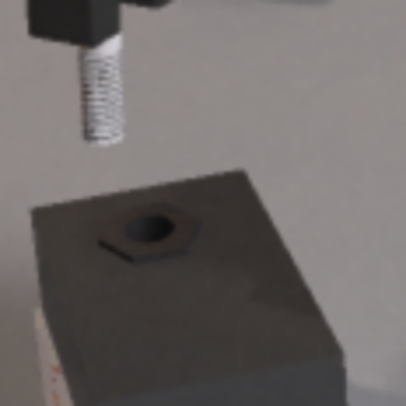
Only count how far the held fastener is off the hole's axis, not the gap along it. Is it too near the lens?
No
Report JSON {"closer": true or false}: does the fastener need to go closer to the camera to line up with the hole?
{"closer": true}
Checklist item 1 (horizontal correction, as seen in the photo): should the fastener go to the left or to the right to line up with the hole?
Right
